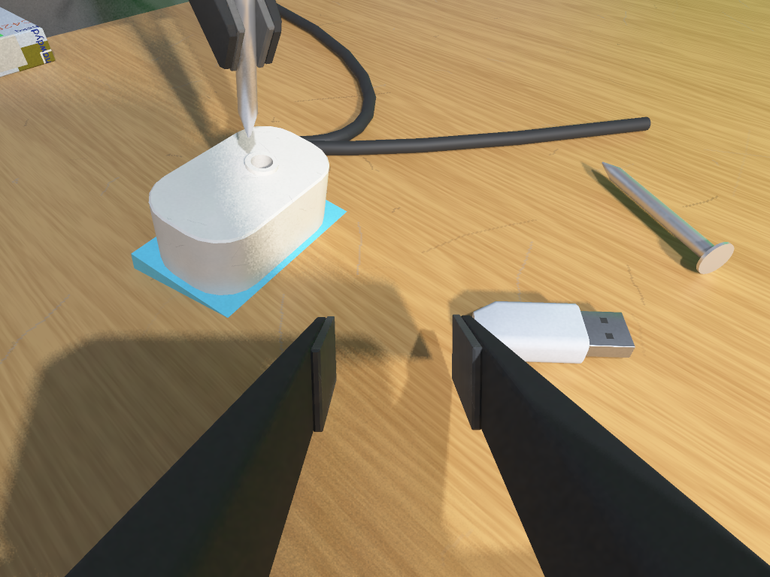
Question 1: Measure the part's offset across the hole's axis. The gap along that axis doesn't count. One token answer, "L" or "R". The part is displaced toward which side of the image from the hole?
L
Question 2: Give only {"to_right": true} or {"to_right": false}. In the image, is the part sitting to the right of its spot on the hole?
{"to_right": false}
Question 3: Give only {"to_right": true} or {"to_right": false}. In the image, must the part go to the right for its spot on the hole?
{"to_right": true}
